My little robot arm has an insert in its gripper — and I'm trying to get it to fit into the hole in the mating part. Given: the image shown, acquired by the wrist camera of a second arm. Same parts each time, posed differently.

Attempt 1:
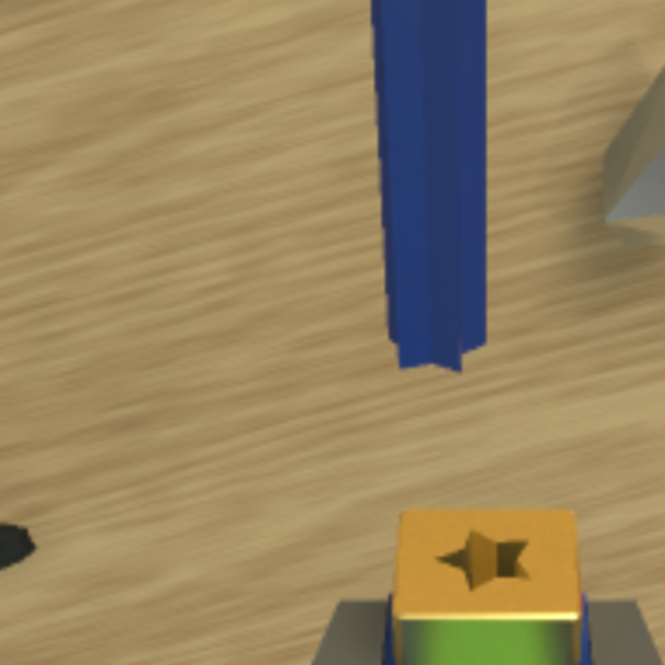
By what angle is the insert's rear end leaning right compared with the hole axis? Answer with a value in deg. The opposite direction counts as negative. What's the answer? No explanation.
0

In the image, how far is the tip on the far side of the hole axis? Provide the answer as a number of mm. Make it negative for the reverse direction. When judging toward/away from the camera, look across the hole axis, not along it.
-2.2

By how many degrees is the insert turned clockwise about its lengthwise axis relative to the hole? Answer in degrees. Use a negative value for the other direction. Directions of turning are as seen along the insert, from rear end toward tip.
24

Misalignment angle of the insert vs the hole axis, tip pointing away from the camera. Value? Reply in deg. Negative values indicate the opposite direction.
0

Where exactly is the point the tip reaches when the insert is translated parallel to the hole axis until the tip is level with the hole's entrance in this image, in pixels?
[441, 572]

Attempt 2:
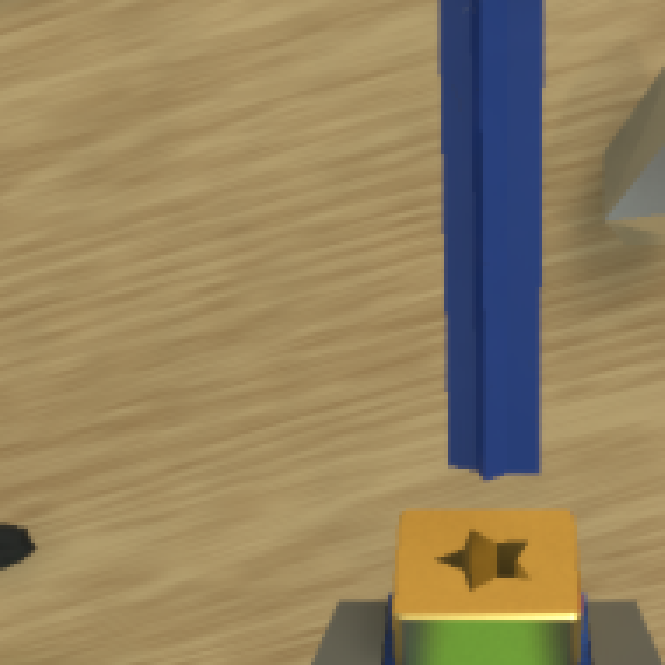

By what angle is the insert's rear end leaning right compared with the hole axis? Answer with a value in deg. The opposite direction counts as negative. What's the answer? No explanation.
-1

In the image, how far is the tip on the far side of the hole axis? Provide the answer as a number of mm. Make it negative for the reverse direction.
-1.6

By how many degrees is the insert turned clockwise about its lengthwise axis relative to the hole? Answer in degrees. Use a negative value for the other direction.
-4

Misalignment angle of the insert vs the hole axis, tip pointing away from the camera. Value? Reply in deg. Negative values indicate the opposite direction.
-15

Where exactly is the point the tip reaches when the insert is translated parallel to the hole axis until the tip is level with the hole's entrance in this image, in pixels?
[497, 568]
